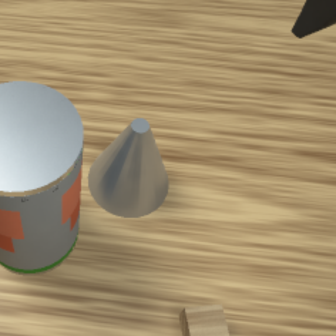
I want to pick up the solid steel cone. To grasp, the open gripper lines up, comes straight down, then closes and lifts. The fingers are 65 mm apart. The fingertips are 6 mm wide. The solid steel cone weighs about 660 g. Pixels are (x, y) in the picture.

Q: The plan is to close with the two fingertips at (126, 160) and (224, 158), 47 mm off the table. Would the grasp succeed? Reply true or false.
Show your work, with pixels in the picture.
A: Way in: a finger hits the solid steel cone at (127, 150).
Answer: false
